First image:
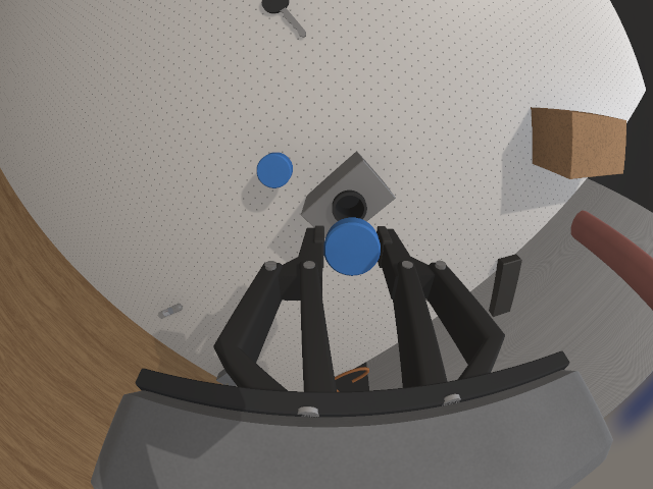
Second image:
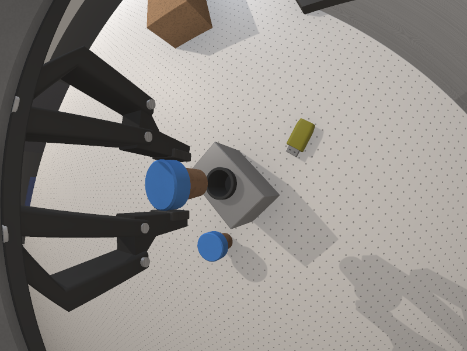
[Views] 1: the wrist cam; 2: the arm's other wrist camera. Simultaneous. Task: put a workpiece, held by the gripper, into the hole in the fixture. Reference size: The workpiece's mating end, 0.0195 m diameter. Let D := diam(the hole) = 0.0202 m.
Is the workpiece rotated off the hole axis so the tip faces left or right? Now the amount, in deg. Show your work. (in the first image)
Tip at (352, 231)
30 mm back along its center line: (352, 250)
If it were straight, that would be at (356, 258)
The difference has a component of 2.9 px left
At about 2.1 px/mm, that's 2.9 / 2.1 = 1.4 mm
Its tail end leans asin(1.4 / 30) = 3° that way, so its tip points right
=> 3° right

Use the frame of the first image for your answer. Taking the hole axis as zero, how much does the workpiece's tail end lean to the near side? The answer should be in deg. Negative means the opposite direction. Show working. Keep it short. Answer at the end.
Tip at (352, 231)
30 mm back along its center line: (352, 250)
If it were straight, that would be at (356, 258)
The difference has a component of 8.1 px to the near side
At about 1.8 px/mm, that's 8.1 / 1.8 = 4.5 mm
Its tail end leans asin(4.5 / 30) = 9° that way, so its tip points to the far side
=> +9
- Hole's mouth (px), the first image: (349, 209)
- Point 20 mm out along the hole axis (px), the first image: (351, 220)
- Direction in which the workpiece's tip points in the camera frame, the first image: [0.09, -0.34, 0.93]
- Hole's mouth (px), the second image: (218, 183)
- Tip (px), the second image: (197, 182)
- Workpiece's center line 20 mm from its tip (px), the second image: (173, 184)
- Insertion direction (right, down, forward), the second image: [0.43, 0.06, 0.90]
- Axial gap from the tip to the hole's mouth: 31.4 mm
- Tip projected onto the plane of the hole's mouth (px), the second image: (221, 184)
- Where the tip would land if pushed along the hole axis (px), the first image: (348, 212)
